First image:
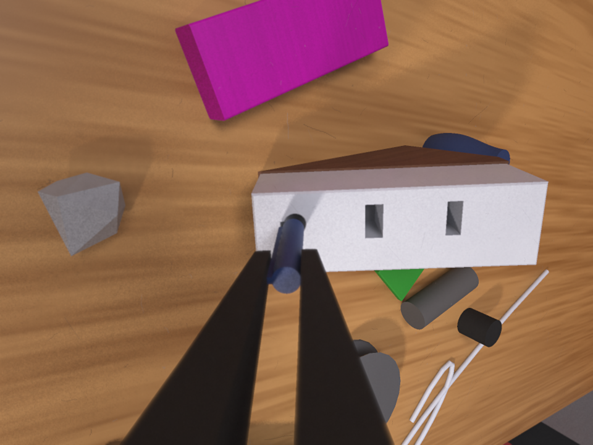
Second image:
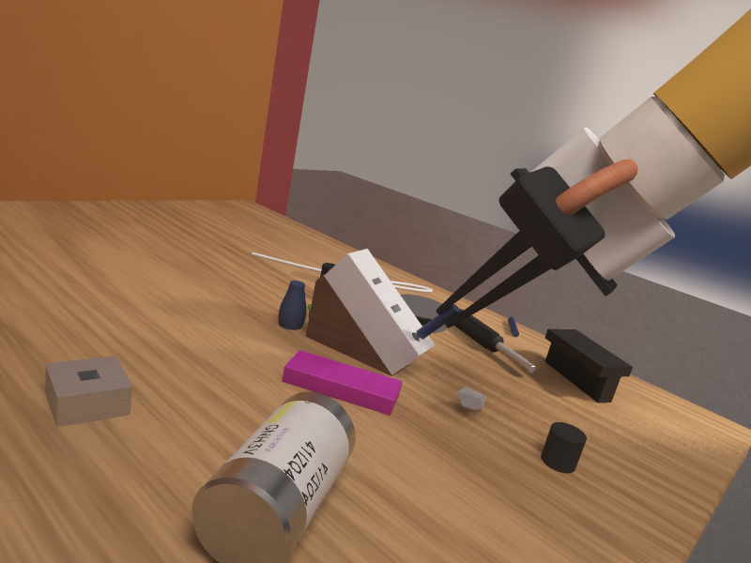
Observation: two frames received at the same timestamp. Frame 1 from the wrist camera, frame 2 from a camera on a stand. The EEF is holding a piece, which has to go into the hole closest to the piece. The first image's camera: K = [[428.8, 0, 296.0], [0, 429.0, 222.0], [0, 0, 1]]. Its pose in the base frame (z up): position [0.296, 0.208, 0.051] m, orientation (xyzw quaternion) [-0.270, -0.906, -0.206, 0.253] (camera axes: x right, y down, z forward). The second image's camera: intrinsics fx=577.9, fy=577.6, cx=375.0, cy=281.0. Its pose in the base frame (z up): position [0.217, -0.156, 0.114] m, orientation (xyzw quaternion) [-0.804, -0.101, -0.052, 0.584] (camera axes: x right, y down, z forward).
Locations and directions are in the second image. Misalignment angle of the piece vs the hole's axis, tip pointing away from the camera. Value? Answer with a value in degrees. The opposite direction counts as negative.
1

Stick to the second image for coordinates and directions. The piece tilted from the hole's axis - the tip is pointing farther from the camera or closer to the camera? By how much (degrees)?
1° farther

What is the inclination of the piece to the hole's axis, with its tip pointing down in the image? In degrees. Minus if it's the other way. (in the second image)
-1

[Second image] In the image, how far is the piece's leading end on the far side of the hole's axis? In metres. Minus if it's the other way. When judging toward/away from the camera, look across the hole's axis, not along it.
0.0004

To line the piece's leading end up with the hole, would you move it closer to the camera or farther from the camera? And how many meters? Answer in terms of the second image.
0.0004 m closer

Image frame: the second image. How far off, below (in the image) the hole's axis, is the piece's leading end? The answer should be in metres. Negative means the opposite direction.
0.0005
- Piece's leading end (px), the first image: (293, 229)
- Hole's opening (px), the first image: (294, 224)
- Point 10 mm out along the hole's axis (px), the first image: (294, 234)
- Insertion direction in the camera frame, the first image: [0.02, -0.32, 0.95]
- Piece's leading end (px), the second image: (419, 334)
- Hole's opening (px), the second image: (415, 336)
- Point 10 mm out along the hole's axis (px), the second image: (424, 330)
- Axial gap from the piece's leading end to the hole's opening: 0.0039 m
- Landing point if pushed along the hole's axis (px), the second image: (416, 336)
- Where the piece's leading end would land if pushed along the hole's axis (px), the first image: (293, 225)
